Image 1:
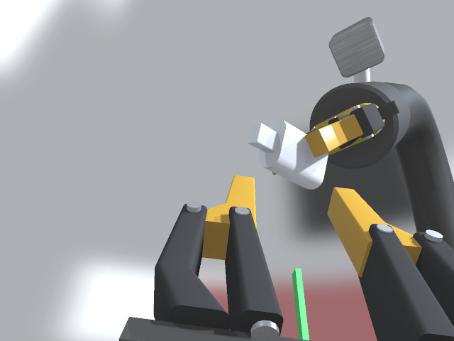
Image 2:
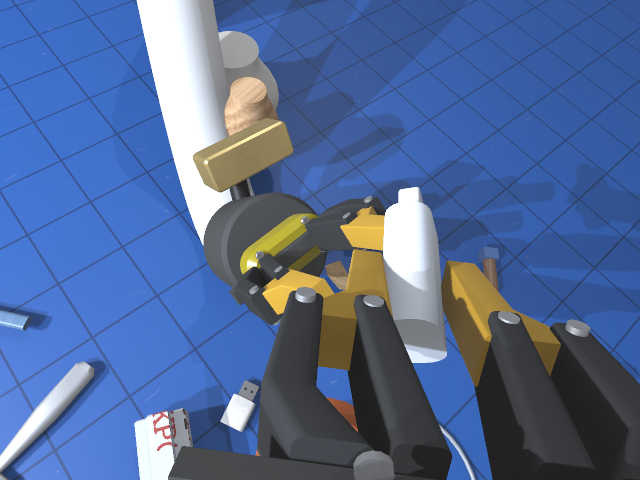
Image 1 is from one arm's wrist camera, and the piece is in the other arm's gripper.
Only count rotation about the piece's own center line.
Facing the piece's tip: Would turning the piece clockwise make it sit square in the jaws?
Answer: no

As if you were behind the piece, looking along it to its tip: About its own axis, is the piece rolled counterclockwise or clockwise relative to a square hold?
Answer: counterclockwise

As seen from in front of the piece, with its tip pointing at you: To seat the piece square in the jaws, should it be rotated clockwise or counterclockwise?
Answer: counterclockwise

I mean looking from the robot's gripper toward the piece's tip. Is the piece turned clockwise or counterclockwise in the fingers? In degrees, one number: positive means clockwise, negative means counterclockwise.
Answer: -23
